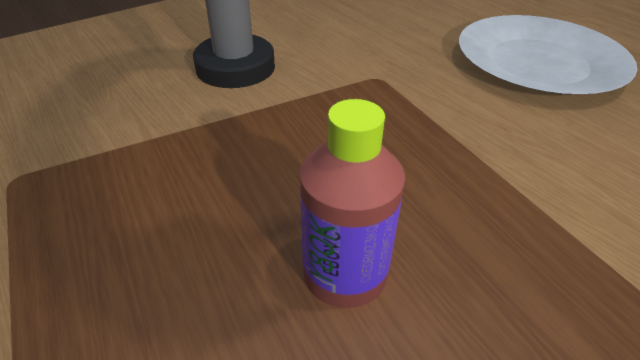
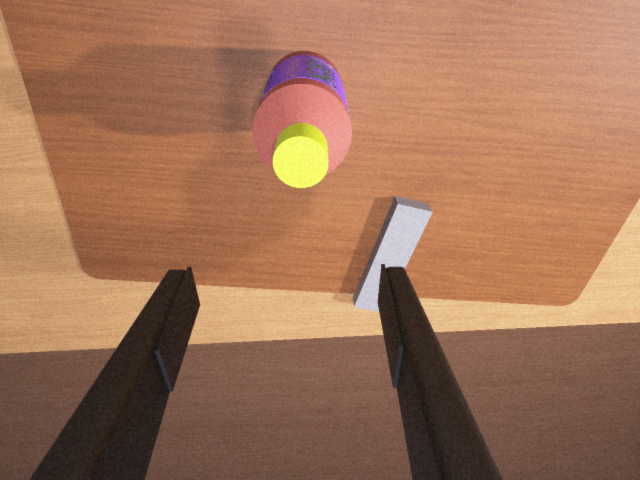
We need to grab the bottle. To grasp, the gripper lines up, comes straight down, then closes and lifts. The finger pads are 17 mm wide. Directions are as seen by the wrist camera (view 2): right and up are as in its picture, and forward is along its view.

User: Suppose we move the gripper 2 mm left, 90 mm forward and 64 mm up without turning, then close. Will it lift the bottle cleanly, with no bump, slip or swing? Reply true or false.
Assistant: true
